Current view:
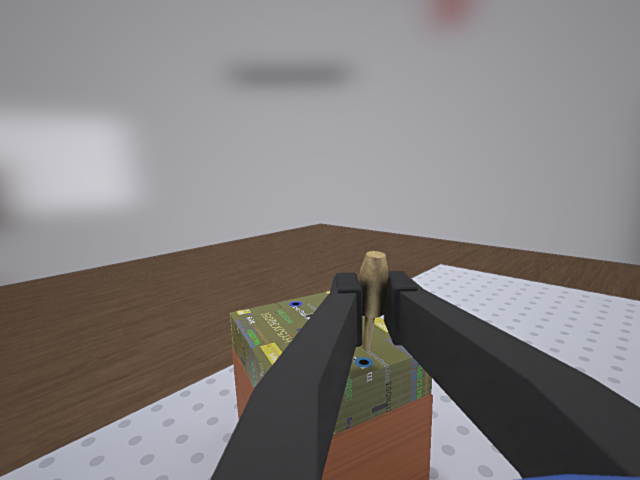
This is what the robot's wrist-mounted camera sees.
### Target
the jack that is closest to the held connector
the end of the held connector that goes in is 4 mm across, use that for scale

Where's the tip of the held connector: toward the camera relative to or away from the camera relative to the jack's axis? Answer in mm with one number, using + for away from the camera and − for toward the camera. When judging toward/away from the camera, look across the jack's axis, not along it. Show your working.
Lower end at [366, 349], jack at [363, 362]
Gap along the axis ≈ 7.1 mm
Pushed straight in, it lands at [366, 364]
Its miss has a component of 2.5 px toward the camera
Scale that way ≈ 1.34 px/mm
Offset = 2.5 / 1.34 = 1.9 mm
Answer: -1.9
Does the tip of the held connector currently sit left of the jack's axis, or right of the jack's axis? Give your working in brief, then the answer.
Lower end at [366, 349], jack at [363, 362]
Gap along the axis ≈ 7.1 mm
Pushed straight in, it lands at [366, 364]
Its miss has a component of 3.0 px right
Scale that way ≈ 2.4 px/mm
Offset = 3.0 / 2.4 = 1.2 mm
Answer: Right
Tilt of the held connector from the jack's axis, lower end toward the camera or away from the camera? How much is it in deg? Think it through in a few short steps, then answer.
If it were straight, the held connector would be seen about 60° from end-on
It's seen about 55° from end-on
Its back end leans 60 - 55 = 5° toward the camera, so its lower end points away from the camera
Answer: Away, 5°
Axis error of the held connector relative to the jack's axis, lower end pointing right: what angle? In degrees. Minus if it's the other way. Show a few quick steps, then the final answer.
Lower end at [366, 349]
30 mm back along its center line: [373, 283]
If it were straight, that would be at [366, 280]
The difference has a component of 6.5 px right
At about 2.59 px/mm, that's 6.5 / 2.59 = 2.5 mm
Its back end leans asin(2.5 / 30) = 5° that way, so its lower end points left
Answer: -5
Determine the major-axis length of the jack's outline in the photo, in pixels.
10 px
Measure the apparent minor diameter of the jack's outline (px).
6 px
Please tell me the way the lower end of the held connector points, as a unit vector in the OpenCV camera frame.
[-0.04, 0.95, 0.31]
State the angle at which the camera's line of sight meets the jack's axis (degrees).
58°
